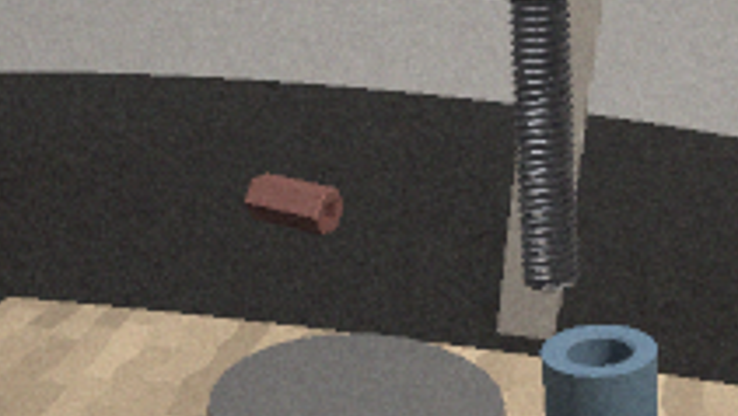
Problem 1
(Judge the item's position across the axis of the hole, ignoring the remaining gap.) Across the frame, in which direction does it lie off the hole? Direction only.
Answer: left
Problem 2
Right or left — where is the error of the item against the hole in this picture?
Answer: Left
